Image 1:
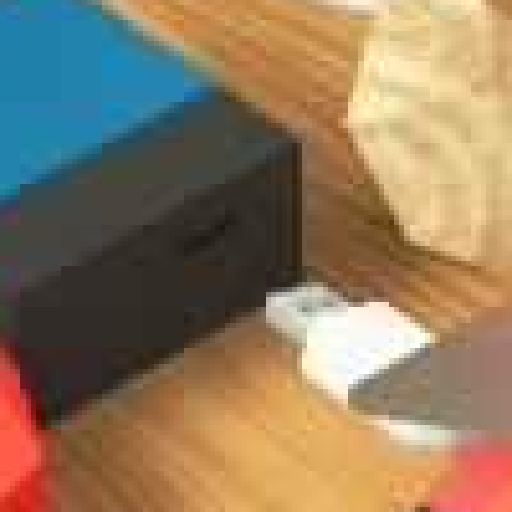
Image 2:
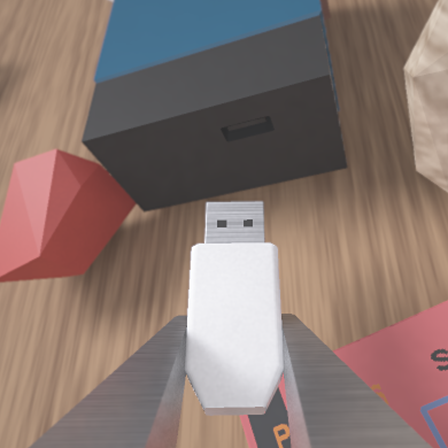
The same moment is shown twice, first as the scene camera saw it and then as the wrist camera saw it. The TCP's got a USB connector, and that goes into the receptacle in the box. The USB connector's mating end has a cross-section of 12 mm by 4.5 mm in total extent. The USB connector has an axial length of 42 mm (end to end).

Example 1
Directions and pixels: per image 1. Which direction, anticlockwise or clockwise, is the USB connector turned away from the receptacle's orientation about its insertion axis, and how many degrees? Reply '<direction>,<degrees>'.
clockwise,18

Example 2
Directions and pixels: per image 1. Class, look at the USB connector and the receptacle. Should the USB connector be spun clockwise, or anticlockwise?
anticlockwise

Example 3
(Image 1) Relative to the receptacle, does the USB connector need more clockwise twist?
No.

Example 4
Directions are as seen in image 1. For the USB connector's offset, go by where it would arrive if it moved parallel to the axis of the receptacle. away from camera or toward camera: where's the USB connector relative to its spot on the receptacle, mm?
toward camera, 2.9 mm
